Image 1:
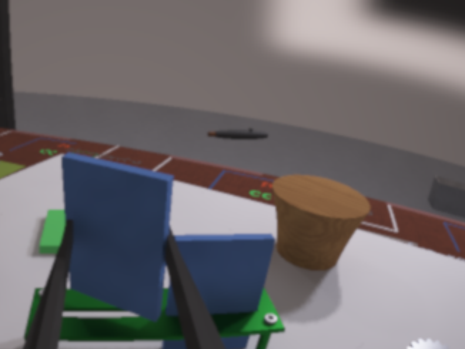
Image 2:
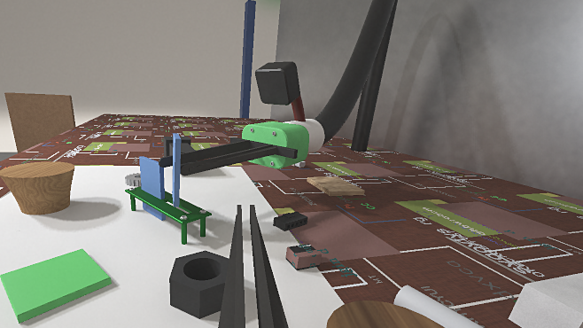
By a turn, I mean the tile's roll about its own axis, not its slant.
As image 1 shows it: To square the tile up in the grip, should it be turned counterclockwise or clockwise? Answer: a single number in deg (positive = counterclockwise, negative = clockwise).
30.8
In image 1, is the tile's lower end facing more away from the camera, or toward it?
away
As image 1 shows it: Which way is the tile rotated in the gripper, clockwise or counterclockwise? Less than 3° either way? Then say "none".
clockwise
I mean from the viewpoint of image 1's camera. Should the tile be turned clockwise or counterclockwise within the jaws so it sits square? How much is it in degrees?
counterclockwise, 30.8°
